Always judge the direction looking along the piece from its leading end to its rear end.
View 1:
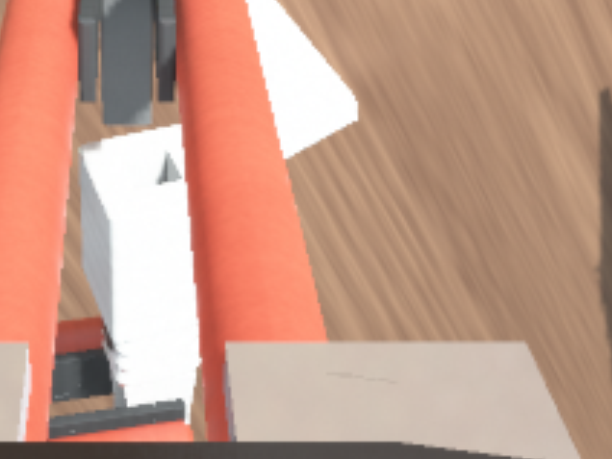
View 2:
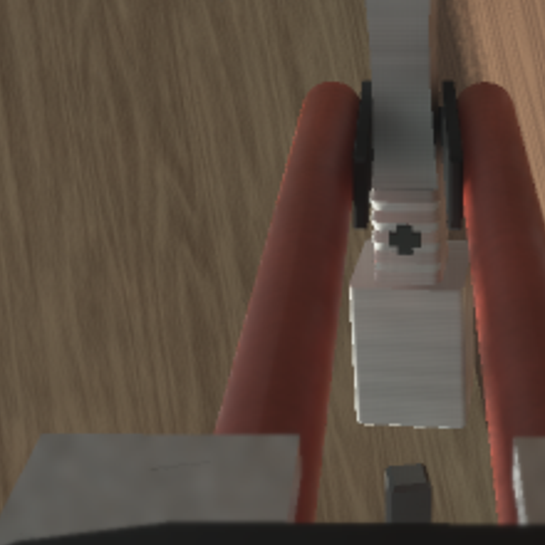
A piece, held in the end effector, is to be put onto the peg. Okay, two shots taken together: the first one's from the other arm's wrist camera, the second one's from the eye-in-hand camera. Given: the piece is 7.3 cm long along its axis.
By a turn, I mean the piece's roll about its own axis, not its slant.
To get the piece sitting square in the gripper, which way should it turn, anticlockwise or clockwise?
Clockwise

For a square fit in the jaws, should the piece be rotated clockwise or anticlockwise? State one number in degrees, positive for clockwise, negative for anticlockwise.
7
